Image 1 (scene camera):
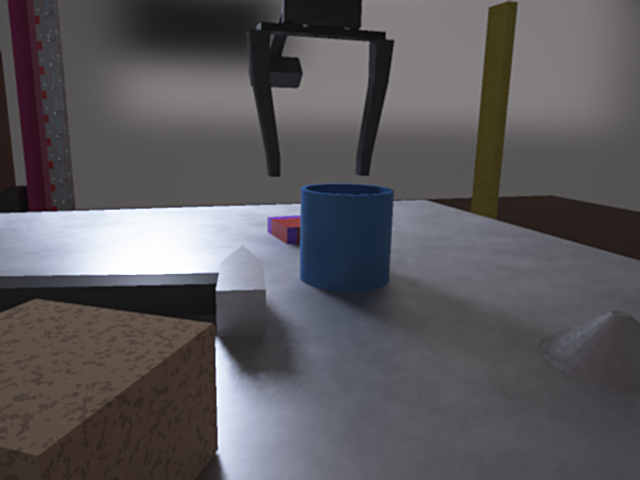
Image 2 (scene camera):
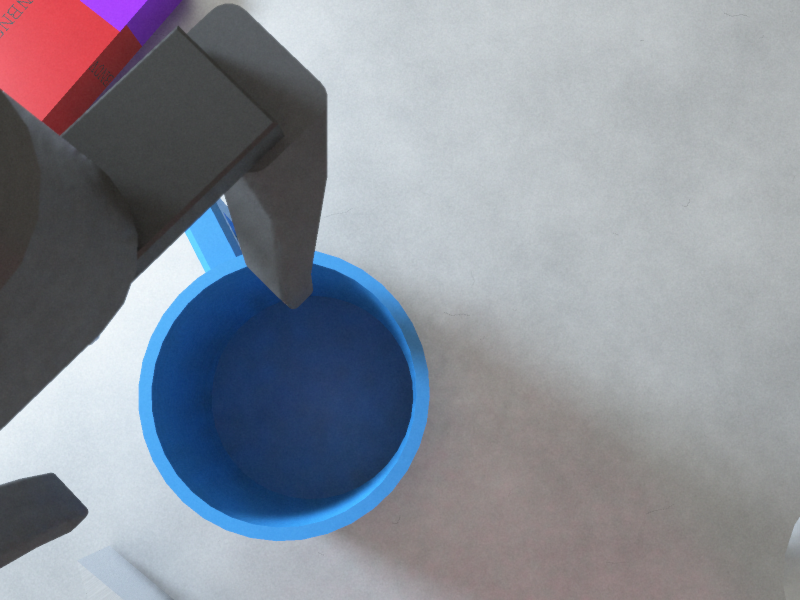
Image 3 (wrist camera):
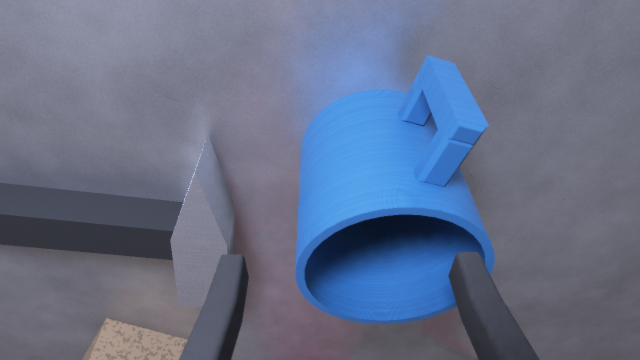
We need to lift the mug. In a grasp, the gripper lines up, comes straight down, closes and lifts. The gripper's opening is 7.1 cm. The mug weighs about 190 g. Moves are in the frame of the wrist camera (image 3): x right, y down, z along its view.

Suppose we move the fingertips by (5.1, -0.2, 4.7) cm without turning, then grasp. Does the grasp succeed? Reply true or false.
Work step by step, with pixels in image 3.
Open fingertips: (375, 241) and (529, 240)
Their height above the table: 5.1 cm
Way in: clear.
The fingers overlap it by 2.6 cm from their tips.
Width at the pads: 0.7 cm
Once gripped, the pads press on it head-on.
Weight: about 190 g
Center of mass: (384, 187), 3.7 cm horizontally from the middle of where it's gripped
The pads can hold that.
Answer: true

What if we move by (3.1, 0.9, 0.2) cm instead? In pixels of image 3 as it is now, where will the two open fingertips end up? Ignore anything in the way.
(336, 292) and (538, 290)

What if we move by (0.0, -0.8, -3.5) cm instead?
(222, 266) and (496, 263)

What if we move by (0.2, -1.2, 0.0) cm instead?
(251, 231) and (456, 229)

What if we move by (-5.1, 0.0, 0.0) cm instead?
(98, 267) and (303, 265)

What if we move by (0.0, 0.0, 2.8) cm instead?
(259, 252) and (429, 251)

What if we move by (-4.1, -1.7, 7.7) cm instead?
(195, 204) and (328, 203)

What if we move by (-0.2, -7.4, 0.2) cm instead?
(242, 56) and (444, 54)
